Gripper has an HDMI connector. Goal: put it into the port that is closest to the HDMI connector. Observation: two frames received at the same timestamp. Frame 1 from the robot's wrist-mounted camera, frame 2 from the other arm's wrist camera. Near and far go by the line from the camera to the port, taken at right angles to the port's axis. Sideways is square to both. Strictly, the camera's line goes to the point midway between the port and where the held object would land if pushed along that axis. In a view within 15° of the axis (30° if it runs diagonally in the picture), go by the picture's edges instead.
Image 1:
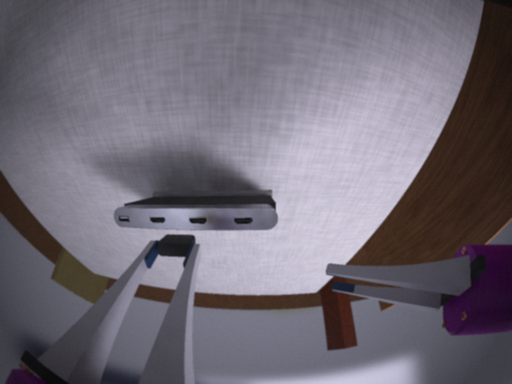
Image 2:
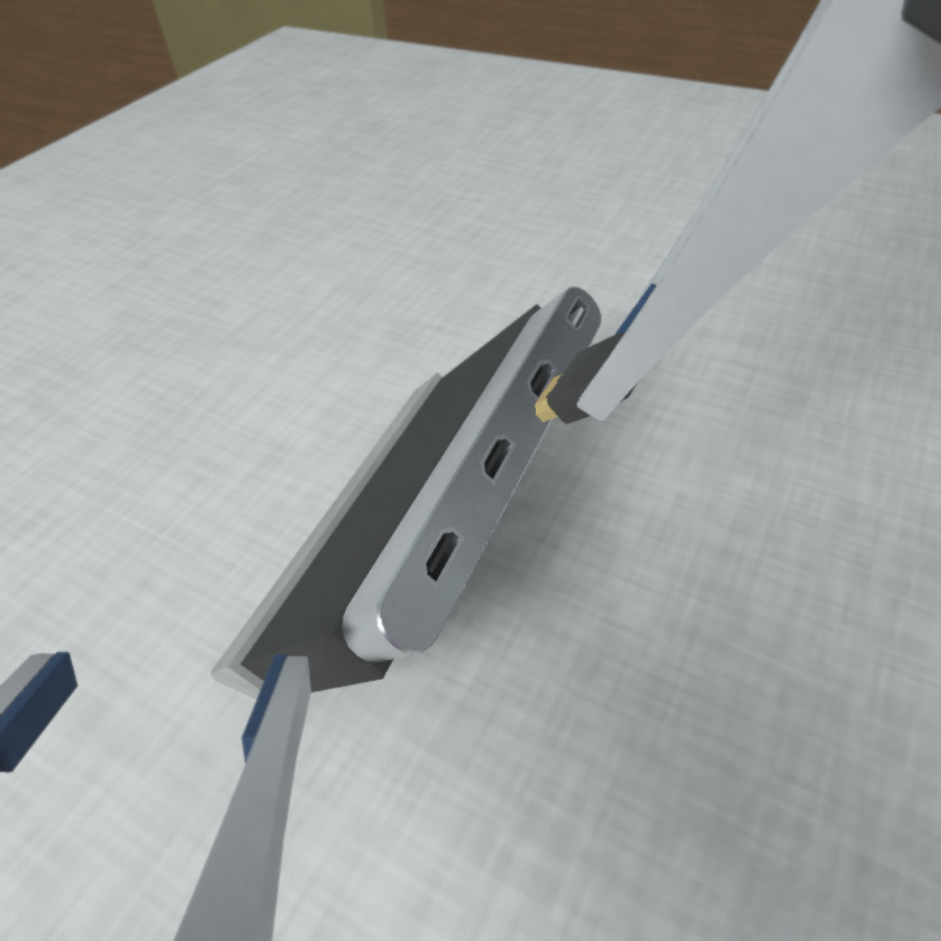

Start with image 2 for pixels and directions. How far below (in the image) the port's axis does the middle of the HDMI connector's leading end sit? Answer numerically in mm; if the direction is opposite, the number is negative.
-6.5

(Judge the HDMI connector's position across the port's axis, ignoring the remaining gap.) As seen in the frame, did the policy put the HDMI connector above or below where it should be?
Above

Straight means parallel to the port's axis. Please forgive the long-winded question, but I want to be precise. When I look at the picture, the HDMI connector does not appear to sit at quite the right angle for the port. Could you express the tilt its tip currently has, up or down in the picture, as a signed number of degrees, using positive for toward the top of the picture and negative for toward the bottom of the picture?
+6°

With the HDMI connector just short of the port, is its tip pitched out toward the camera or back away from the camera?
Back away from the camera

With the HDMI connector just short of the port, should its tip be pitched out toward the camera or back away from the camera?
Out toward the camera

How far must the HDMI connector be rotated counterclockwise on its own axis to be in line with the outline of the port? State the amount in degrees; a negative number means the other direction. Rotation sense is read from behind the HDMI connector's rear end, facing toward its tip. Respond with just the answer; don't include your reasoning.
2

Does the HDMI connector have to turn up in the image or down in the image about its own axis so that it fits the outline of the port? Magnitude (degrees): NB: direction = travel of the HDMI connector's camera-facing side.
2° down
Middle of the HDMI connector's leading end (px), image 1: (183, 237)
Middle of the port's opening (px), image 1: (197, 220)
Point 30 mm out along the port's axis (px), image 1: (185, 230)
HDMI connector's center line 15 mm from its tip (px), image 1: (178, 243)
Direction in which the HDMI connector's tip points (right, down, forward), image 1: [-0.15, -0.03, 0.99]
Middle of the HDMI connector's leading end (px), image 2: (549, 397)
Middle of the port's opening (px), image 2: (496, 456)
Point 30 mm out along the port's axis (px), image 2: (568, 416)
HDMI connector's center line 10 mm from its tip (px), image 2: (575, 386)
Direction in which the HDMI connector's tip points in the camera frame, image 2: [-0.54, 0.18, 0.82]
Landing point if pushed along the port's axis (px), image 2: (487, 435)
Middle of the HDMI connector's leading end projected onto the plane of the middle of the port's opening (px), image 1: (194, 227)
